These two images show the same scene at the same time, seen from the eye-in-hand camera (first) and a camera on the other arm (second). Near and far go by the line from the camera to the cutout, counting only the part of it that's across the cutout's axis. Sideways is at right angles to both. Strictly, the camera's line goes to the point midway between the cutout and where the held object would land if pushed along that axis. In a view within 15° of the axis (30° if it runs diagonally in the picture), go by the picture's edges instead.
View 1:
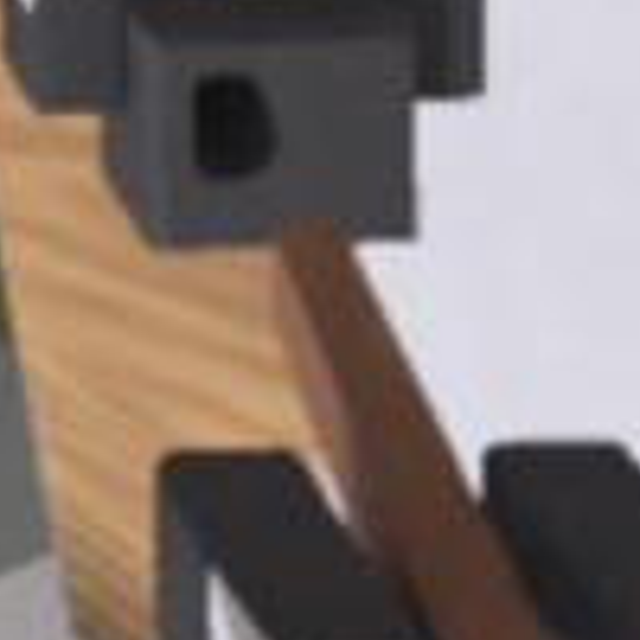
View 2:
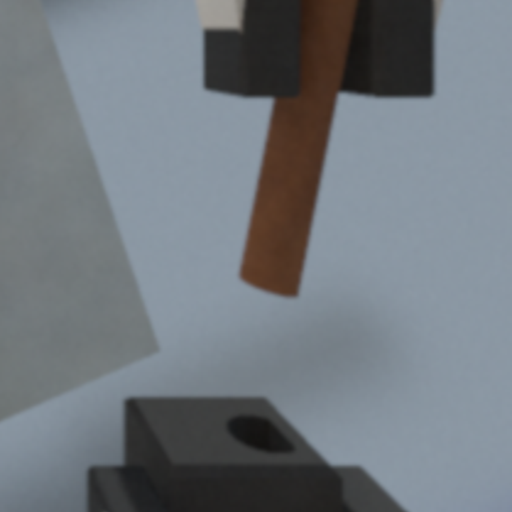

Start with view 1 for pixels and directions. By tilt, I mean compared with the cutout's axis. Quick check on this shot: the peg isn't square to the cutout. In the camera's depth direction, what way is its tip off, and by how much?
Away from the camera, 7.3°

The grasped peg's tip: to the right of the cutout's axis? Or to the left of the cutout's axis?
Left

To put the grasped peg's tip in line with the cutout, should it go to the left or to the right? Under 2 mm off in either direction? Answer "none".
Right

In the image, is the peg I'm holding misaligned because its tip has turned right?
Yes

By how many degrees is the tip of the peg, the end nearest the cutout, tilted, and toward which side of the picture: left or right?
8.1° to the right

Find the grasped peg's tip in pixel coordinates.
(305, 277)

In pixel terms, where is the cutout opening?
(227, 127)

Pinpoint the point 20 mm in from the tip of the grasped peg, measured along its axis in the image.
(368, 426)

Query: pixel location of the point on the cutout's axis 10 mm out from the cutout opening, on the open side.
(269, 178)

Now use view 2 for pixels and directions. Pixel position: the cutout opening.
(262, 433)

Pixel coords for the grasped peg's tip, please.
(269, 285)

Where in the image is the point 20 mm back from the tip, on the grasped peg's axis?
(293, 163)

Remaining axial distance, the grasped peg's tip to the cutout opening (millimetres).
23 mm

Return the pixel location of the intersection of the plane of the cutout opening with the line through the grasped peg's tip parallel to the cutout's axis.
(269, 426)

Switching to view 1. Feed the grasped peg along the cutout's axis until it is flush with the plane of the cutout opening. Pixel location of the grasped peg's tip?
(205, 148)
